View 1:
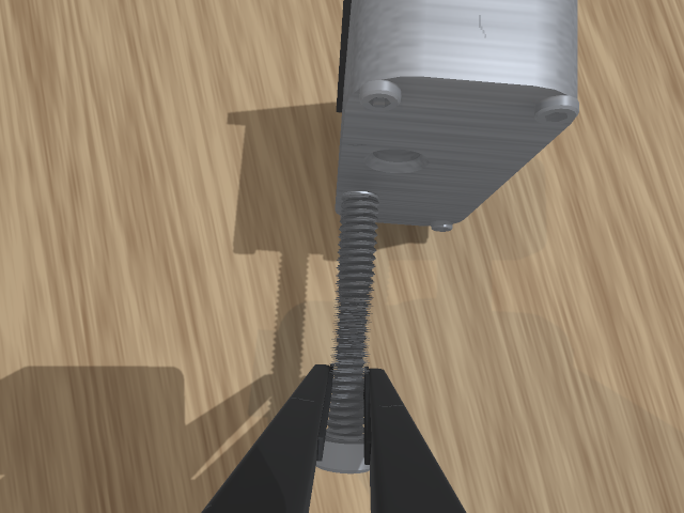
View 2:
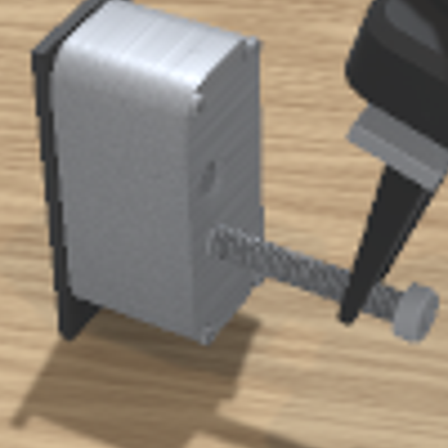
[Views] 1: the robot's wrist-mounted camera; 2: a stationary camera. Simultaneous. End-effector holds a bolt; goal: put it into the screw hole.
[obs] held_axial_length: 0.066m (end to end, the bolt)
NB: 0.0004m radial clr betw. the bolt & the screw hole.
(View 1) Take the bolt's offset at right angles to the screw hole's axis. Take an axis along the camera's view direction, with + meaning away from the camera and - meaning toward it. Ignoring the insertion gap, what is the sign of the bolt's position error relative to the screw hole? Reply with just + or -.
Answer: +
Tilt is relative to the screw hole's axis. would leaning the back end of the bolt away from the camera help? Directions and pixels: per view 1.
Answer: no
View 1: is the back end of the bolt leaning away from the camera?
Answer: yes
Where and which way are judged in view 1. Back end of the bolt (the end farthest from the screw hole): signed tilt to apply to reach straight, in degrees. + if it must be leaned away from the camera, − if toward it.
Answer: -2°
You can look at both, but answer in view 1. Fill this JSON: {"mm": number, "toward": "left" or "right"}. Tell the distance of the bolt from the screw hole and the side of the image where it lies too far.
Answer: {"mm": 8, "toward": "left"}
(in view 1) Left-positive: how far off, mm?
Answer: 8 mm
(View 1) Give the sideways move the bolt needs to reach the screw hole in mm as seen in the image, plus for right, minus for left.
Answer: +8 mm
